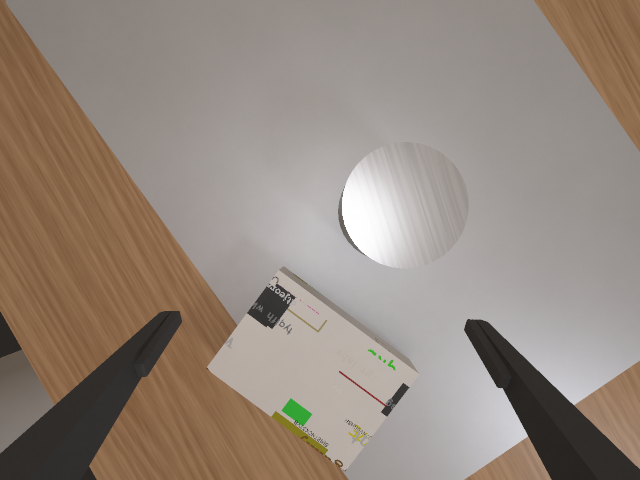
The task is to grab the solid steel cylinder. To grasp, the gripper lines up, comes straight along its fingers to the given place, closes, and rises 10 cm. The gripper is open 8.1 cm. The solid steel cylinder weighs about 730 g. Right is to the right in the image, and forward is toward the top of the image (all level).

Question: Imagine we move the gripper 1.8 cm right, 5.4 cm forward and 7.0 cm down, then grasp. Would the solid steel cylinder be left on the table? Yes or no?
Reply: Yes

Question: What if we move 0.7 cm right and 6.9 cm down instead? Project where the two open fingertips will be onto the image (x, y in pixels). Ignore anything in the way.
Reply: [259, 278] and [414, 282]

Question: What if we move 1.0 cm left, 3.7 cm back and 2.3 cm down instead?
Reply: [186, 396] and [406, 403]

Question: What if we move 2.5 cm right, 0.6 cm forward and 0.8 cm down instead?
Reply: [272, 289] and [531, 296]

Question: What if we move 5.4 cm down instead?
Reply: [237, 283] and [409, 288]

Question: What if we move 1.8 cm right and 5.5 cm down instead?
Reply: [275, 283] and [446, 288]

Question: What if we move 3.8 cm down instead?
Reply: [225, 290] and [420, 295]

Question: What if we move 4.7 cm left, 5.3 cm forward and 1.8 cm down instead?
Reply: [71, 149] and [303, 154]

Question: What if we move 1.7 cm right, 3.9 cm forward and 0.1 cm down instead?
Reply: [239, 179] and [525, 186]
